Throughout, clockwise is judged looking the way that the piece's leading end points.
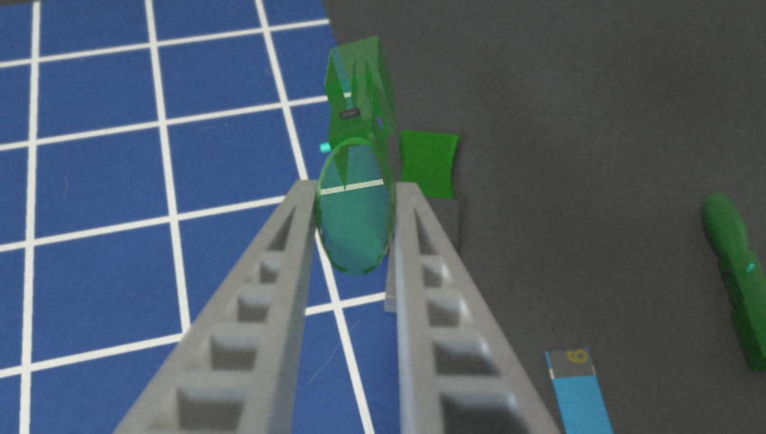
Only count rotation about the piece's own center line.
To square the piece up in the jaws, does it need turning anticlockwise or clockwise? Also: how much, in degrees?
clockwise, 18 deg
